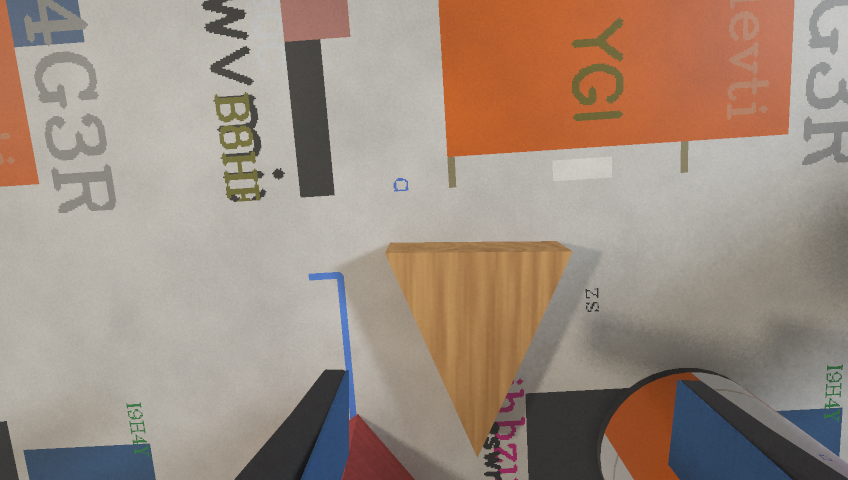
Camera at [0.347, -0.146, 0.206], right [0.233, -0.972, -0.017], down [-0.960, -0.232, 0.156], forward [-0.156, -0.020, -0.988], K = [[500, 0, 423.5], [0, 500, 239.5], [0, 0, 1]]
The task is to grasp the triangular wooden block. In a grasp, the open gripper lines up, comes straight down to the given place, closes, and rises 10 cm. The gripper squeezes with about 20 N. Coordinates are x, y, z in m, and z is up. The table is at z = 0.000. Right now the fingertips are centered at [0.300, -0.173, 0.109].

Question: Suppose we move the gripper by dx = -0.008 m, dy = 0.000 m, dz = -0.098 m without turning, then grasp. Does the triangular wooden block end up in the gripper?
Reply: Yes

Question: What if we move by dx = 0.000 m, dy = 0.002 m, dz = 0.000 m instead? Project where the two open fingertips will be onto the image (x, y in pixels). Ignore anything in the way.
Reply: [337, 409] and [660, 420]

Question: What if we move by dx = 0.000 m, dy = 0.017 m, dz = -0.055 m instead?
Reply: [326, 314] and [538, 320]

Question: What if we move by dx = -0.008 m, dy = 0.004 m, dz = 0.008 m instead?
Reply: [315, 464] and [660, 475]

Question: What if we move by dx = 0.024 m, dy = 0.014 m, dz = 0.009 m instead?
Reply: [291, 301] and [659, 311]

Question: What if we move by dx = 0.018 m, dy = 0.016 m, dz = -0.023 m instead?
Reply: [314, 285] and [587, 292]

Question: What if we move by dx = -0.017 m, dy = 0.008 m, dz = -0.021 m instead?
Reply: [318, 425] and [583, 434]
